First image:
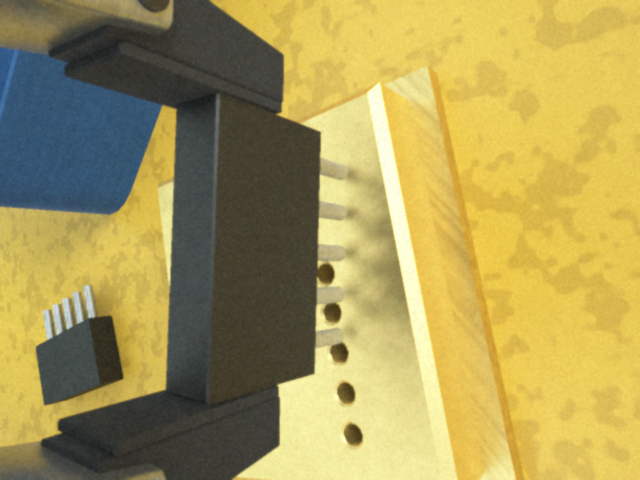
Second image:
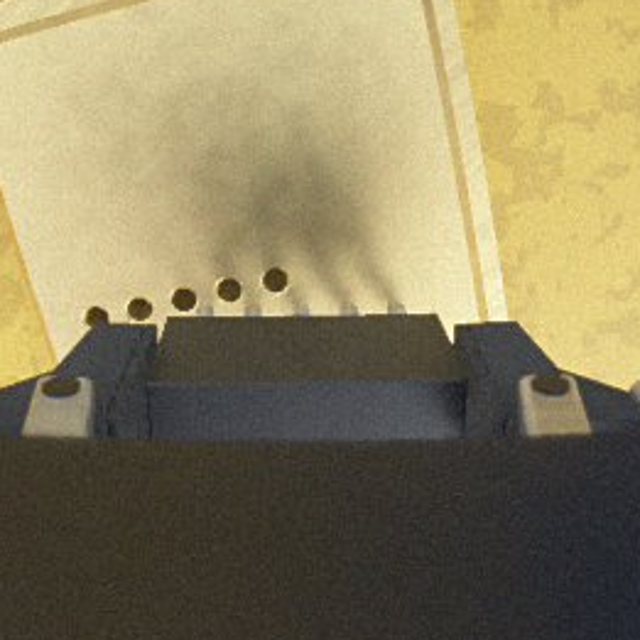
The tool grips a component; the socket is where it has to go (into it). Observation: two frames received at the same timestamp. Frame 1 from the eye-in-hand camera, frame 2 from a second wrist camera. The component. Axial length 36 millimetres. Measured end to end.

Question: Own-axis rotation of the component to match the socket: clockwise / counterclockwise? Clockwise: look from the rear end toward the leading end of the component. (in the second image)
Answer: Counterclockwise
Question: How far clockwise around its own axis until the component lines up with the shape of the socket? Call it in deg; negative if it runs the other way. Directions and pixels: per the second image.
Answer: -12
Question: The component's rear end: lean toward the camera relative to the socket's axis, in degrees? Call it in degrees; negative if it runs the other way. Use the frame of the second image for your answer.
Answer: 1
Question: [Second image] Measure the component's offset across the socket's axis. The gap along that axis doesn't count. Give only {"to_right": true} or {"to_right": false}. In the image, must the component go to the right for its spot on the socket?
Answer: {"to_right": false}
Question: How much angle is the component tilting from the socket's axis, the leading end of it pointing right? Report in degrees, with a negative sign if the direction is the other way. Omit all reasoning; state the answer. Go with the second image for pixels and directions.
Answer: -1
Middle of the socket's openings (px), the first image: (337, 352)
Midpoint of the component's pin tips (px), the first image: (339, 253)
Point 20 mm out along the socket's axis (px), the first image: (271, 372)
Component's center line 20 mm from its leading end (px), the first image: (270, 250)
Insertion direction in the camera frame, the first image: [0.58, 0.03, 0.82]
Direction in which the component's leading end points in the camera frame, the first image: [0.59, 0.05, 0.81]
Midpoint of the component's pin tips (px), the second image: (300, 312)
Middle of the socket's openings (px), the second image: (183, 301)
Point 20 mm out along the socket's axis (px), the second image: (166, 350)
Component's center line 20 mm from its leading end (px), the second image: (304, 361)
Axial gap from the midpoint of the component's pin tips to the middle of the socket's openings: 2 mm
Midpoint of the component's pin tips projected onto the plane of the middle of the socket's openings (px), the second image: (300, 308)
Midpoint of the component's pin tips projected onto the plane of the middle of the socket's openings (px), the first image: (344, 253)
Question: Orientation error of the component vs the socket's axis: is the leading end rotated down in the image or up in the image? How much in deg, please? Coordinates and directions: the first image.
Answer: Down, 1 degree
